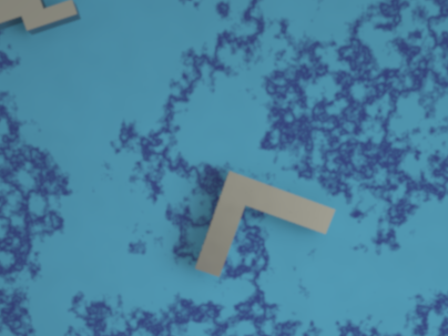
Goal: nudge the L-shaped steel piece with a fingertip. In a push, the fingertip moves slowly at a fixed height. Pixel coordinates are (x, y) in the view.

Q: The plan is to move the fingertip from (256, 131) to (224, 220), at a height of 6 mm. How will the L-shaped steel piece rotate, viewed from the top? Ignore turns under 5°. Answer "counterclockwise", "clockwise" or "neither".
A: counterclockwise
